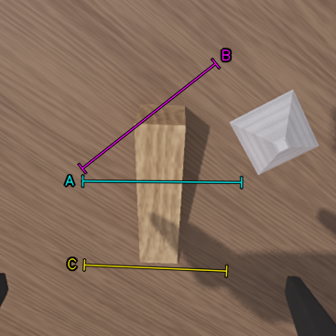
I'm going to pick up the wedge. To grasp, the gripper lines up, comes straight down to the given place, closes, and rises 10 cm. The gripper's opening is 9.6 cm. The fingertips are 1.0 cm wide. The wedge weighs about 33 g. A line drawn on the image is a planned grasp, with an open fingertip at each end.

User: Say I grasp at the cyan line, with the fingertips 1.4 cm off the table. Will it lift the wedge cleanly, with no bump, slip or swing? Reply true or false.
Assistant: true
